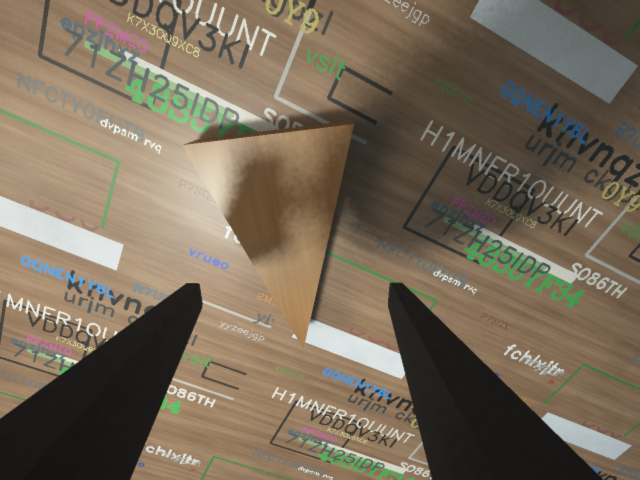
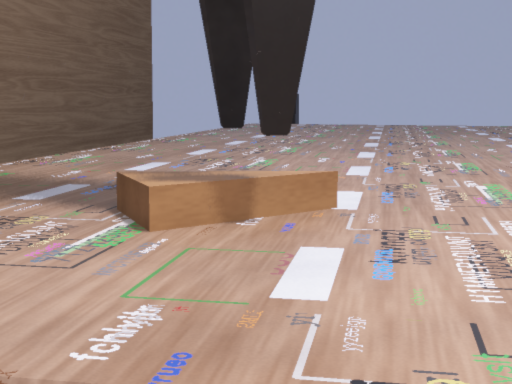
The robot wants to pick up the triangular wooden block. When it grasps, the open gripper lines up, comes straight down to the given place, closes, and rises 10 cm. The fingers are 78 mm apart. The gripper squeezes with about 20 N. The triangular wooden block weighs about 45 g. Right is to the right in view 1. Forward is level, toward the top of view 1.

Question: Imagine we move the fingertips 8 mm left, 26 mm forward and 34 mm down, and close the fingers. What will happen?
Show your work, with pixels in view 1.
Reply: Open fingertips: (199, 208) and (362, 207)
Their height above the table: 7 mm
Way in: clear.
The fingers overlap it by 13 mm from their tips.
Width at the pads: 52 mm
Once gripped, the pads press on it about 20° from head-on.
Weight: about 45 g
Center of mass: (283, 212), 1 mm horizontally from the middle of where it's gripped
The pads can hold that.
Answer: It's held firmly, and lifts cleanly.

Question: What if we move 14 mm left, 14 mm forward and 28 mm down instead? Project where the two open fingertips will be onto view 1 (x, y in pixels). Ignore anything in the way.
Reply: (186, 237) and (350, 236)

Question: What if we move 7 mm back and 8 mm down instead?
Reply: (209, 298) and (384, 297)
